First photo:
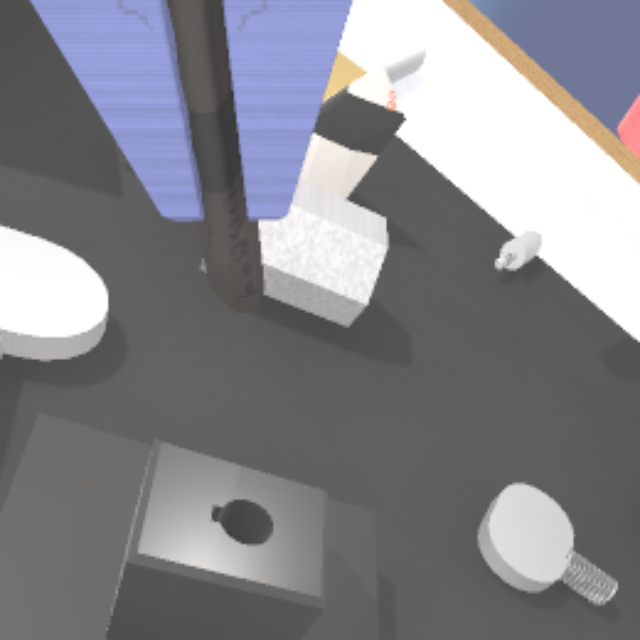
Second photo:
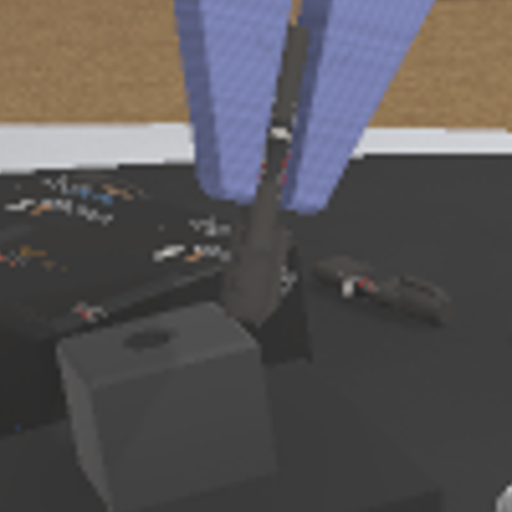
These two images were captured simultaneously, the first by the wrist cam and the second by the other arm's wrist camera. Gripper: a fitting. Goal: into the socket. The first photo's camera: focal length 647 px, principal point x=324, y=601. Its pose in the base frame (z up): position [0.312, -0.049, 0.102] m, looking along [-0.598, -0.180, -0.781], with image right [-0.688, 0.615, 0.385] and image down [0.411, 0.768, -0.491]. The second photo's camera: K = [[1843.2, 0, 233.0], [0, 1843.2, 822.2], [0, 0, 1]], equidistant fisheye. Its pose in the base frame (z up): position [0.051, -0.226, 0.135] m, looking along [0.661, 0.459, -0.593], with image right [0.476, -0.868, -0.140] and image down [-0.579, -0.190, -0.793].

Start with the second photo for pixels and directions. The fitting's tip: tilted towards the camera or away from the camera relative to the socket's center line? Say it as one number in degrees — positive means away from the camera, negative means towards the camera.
-15

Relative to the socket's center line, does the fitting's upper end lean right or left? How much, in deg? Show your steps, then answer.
Tip at x=241, y=318
30 mm back along its center line: x=281, y=97
If it were straight, that would be at x=208, y=103
The difference has a component of 75.6 px right
At about 7.8 px/mm, that's 75.6 / 7.8 = 9.7 mm
Its upper end leans asin(9.7 / 30) = 19° that way, so its tip points left
Answer: right, 19°

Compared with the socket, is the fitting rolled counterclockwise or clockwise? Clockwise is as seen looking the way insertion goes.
clockwise

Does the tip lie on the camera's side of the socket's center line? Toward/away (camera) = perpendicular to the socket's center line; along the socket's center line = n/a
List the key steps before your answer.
The second photo: tip at x=241, y=318, socket at x=147, y=339
The first photo: tip at x=242, y=301, socket at x=247, y=522
Let g be the gap along the axis, d the offset away from the second photo's camera, and s the offset to the right in the second photo
s ≈ 13.5 mm
In the second photo it looks 0.6 mm out along the axis: 0.93 g + 0.36 d - 0.01 s = 0.6
In the first photo it looks 27.6 mm out along the axis: 0.65 g - 0.76 d - 0.02 s = 27.6
Solving: g = 11.3 mm, d = -27.0 mm
Answer: yes
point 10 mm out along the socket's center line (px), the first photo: x=270, y=474
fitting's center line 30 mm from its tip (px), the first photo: x=208, y=54
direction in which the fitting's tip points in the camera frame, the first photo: [0.00, 0.39, 0.92]
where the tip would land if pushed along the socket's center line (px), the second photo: x=253, y=395
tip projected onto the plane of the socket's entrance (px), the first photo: x=221, y=363

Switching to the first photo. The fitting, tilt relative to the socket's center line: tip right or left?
right

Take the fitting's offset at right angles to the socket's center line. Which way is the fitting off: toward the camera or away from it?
Away from the camera, 28.0 mm.

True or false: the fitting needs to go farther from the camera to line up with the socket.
False

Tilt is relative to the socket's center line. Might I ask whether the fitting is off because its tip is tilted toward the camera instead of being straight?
No

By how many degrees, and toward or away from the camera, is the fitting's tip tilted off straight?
14 degrees, away from the camera.
